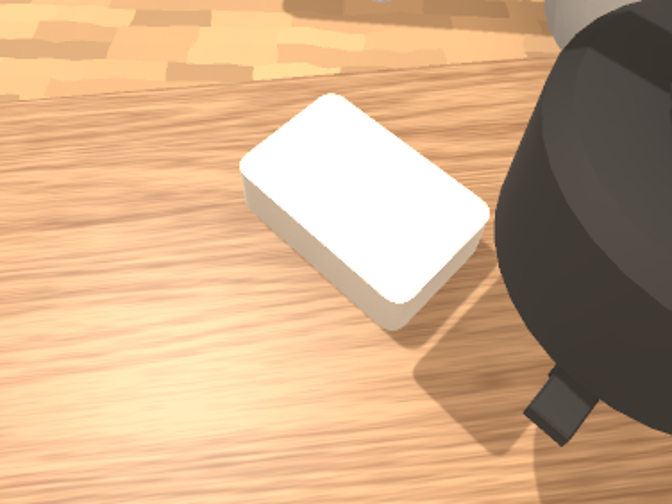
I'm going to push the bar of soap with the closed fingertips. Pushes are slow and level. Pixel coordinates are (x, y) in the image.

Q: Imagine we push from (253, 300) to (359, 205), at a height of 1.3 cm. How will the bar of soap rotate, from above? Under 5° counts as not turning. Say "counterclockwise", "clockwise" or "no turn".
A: no turn
